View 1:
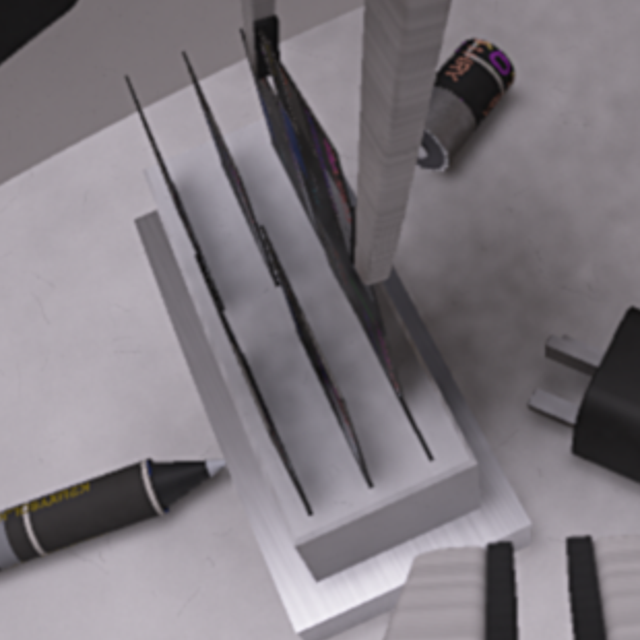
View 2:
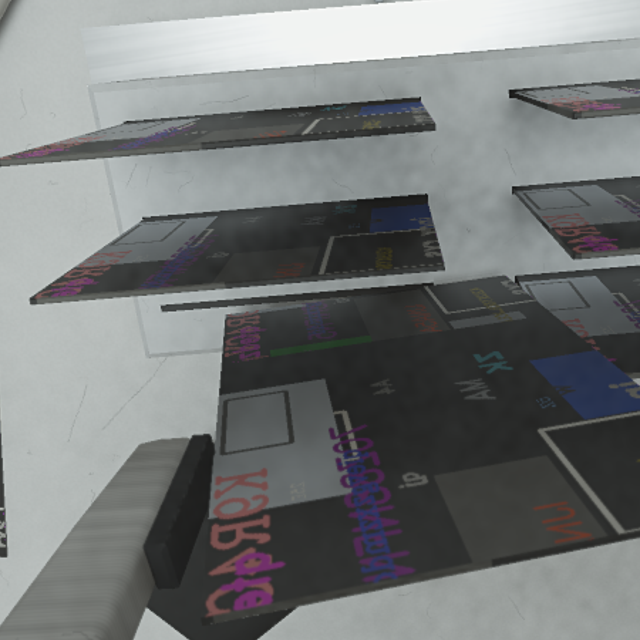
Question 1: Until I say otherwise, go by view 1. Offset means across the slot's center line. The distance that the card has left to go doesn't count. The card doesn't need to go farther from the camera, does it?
No, it doesn't.
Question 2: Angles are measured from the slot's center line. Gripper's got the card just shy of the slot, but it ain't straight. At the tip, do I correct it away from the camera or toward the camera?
Away
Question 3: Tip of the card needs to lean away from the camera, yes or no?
Yes
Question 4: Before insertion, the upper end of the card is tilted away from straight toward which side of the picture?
Left
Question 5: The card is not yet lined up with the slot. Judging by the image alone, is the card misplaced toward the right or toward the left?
Toward the left
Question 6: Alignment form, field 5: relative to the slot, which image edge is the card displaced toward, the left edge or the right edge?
Left edge
